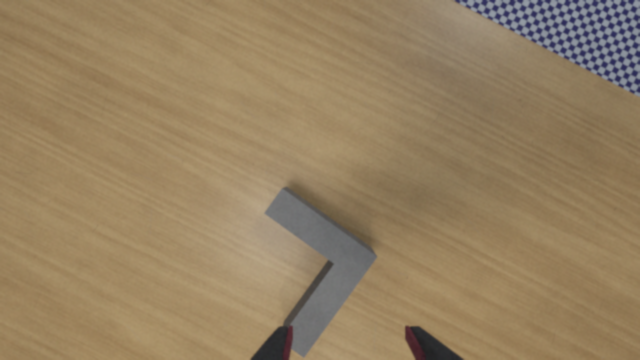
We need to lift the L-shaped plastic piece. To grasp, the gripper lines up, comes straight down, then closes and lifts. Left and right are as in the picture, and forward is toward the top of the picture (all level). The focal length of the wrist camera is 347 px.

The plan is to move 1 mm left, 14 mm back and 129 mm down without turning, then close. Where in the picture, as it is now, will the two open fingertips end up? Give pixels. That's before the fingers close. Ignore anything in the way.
(305, 273) and (363, 273)

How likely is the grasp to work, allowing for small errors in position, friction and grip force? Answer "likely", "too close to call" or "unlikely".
too close to call

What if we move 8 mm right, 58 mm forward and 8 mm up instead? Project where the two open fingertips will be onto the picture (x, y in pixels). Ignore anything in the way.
(313, 185) and (433, 185)

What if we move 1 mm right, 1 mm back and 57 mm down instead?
(304, 288) and (383, 287)

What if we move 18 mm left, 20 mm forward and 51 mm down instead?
(267, 252) and (348, 251)

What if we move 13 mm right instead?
(326, 332) and (438, 331)
